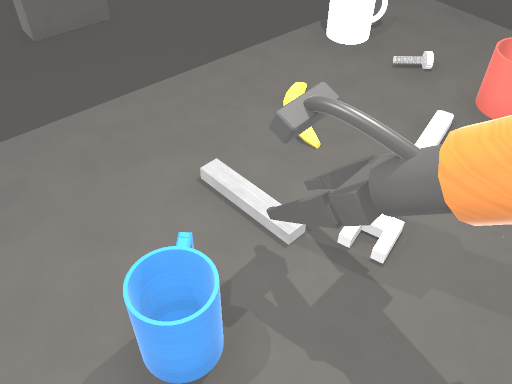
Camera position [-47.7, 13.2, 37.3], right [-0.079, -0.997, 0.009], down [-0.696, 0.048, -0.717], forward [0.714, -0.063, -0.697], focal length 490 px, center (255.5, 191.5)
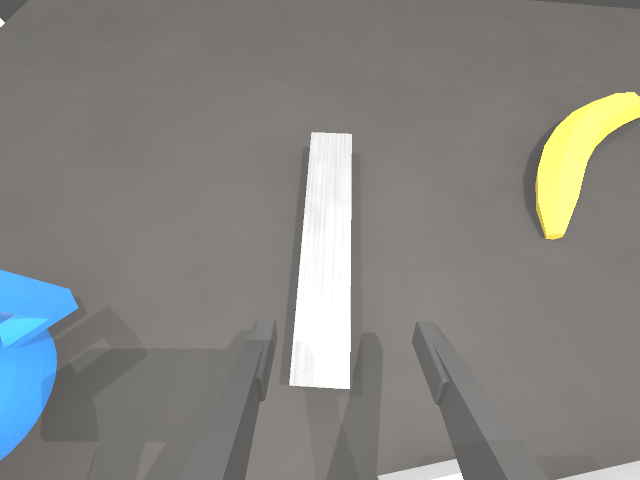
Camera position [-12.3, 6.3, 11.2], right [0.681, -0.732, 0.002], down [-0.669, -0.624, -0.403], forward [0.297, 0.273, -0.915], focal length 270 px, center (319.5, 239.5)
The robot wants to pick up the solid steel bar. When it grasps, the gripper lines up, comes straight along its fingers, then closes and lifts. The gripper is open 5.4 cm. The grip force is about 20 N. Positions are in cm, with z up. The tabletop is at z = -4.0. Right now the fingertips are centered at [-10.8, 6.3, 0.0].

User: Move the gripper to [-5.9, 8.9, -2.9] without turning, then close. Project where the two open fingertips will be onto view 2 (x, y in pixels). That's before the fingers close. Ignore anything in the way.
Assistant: [315, 235] and [409, 237]

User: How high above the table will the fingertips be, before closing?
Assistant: 1.1 cm

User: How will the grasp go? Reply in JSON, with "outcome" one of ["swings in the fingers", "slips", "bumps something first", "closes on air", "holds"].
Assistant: {"outcome": "bumps something first"}

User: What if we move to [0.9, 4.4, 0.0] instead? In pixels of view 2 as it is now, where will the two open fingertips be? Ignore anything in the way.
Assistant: [470, 177] and [578, 179]

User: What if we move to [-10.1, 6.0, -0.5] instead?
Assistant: [294, 322] and [423, 324]
